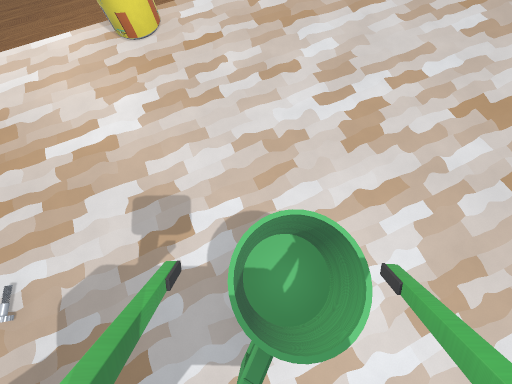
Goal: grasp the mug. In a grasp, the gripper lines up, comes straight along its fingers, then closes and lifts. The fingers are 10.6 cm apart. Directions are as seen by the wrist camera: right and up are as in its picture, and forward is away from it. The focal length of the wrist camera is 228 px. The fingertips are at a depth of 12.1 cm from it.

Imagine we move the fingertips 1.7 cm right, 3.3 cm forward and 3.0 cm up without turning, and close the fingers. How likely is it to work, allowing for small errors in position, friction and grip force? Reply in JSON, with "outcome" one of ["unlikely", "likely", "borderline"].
{"outcome": "unlikely"}

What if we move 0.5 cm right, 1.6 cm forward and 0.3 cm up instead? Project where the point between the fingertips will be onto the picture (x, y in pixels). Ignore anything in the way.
(285, 252)

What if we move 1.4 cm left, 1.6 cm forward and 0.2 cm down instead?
(254, 261)

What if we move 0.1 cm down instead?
(279, 268)

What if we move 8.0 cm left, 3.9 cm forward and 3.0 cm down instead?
(160, 290)

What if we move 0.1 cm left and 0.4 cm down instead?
(278, 274)
